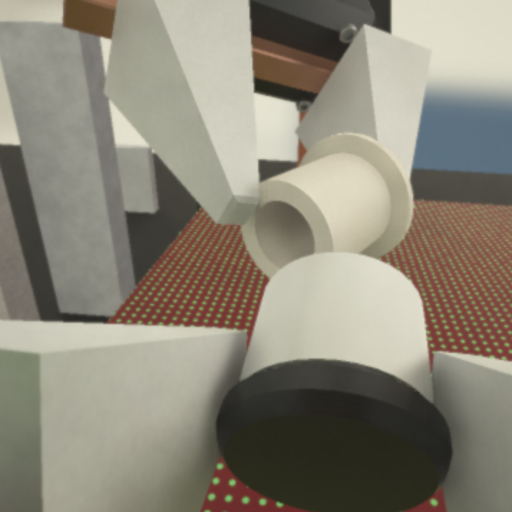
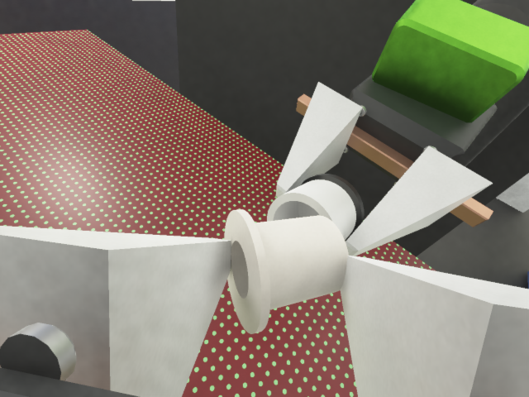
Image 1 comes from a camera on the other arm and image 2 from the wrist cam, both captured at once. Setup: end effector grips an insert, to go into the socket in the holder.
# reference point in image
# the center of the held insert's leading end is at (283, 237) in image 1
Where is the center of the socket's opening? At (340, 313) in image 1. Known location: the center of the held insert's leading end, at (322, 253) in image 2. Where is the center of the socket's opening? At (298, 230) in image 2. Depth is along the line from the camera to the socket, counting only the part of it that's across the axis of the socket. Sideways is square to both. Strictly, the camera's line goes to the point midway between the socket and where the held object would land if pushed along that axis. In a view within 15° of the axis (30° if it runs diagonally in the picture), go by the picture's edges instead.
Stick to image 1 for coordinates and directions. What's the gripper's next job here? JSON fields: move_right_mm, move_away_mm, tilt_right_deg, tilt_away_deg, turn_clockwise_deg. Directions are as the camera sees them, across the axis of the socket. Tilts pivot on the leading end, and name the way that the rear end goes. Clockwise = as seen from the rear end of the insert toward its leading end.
{"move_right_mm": 13.0, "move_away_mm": 6.7, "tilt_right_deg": -29, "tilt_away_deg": -7, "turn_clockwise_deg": 0}
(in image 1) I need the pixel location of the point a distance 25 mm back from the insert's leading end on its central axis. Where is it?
(348, 200)
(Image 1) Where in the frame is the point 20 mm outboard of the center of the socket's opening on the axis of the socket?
(346, 246)
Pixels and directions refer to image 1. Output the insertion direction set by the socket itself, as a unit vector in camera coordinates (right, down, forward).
[-0.14, 0.62, -0.77]
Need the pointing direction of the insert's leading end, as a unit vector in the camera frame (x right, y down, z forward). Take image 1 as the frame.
[-0.59, 0.37, -0.72]
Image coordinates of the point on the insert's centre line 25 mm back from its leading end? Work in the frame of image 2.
(244, 267)
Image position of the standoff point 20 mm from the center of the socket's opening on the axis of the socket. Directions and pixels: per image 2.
(266, 254)
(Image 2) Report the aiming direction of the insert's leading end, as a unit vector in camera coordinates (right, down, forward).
[0.92, -0.07, 0.39]
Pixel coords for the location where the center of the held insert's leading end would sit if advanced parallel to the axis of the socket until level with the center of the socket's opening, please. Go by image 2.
(336, 238)
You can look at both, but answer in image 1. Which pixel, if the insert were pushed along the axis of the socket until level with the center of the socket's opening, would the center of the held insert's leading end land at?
(273, 275)
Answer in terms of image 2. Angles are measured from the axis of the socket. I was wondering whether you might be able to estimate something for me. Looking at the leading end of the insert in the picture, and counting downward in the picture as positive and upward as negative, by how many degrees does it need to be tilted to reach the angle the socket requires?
-26°
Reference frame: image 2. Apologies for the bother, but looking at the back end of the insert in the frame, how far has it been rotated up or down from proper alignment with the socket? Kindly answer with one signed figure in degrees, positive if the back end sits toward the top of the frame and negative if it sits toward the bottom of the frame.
+26°
